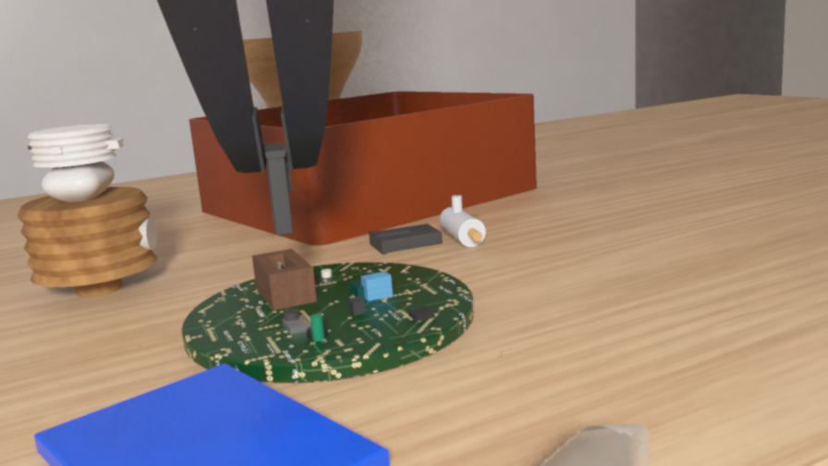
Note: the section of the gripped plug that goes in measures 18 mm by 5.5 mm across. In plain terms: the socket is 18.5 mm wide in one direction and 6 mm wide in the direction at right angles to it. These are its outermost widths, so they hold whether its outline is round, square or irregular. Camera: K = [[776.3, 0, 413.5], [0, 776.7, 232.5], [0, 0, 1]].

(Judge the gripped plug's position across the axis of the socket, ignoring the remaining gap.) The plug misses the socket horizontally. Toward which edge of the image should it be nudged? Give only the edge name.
left

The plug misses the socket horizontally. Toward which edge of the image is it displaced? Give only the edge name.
right

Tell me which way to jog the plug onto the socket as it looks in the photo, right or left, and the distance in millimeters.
Left, 2.0 millimeters
